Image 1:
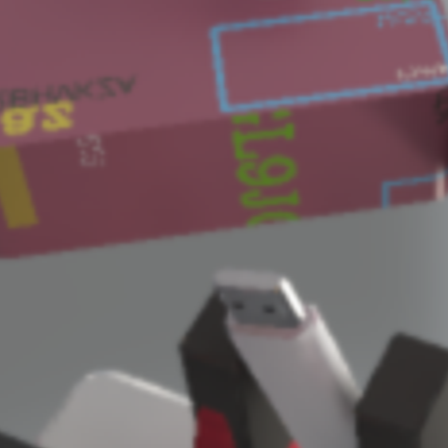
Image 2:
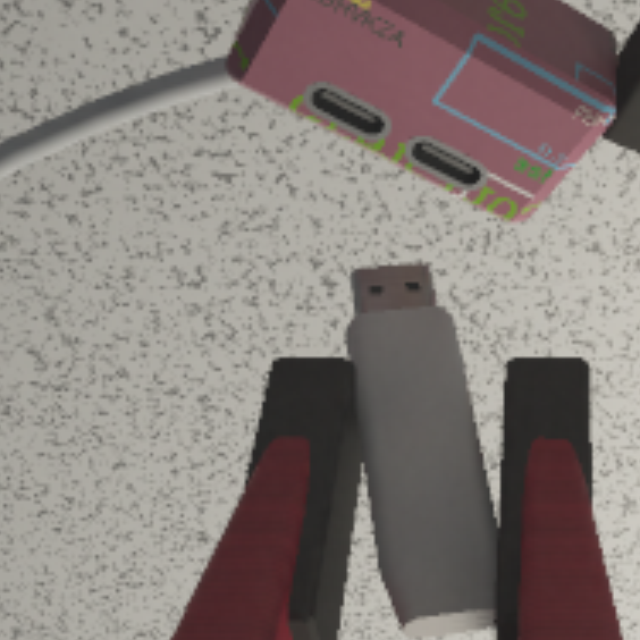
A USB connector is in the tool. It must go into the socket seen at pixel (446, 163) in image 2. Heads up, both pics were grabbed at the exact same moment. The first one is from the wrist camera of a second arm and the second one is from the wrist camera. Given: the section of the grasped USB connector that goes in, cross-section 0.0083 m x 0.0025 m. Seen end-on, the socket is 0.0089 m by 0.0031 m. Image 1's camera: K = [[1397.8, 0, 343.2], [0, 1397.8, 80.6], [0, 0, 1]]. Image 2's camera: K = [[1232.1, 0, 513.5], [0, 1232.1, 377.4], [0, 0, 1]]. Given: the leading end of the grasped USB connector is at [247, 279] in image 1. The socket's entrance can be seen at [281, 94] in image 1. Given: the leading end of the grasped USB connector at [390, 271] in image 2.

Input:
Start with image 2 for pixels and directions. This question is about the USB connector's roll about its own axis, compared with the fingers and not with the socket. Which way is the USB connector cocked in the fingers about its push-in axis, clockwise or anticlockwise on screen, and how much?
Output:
clockwise, 7°
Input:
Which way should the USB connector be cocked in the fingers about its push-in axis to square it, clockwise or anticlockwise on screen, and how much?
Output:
anticlockwise, 7°
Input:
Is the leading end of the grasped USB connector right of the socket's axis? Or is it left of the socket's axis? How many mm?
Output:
Left, 3.9 mm
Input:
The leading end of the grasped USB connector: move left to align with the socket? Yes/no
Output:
No
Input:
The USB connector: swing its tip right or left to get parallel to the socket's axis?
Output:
Right
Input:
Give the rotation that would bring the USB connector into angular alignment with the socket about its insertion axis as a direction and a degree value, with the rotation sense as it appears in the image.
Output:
clockwise 27 deg
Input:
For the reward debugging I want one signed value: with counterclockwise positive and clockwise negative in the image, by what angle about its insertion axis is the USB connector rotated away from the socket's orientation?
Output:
27°
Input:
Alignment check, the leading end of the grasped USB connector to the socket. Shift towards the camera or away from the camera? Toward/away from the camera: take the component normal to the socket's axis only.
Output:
Away
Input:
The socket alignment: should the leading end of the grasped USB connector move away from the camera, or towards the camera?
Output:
Away
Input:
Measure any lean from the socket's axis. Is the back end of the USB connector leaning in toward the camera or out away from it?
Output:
away
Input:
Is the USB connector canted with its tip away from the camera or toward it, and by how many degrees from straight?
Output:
Tip toward the camera, 2°
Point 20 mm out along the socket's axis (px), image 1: [292, 227]
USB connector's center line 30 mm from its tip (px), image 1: [333, 428]
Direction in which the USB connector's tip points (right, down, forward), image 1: [-0.29, -0.68, -0.67]
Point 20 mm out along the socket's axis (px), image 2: [426, 283]
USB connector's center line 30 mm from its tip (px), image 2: [435, 526]
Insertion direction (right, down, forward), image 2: [0.07, -0.75, 0.65]
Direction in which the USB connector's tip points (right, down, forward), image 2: [-0.19, -0.79, 0.58]
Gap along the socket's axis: 23.9 mm
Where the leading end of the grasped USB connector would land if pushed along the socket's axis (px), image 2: [418, 126]
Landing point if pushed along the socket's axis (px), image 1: [227, 124]
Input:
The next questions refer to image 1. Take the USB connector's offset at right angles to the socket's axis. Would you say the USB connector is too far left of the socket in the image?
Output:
Yes
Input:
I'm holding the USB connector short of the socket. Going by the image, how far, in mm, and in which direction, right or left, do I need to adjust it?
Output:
5.2 mm, right
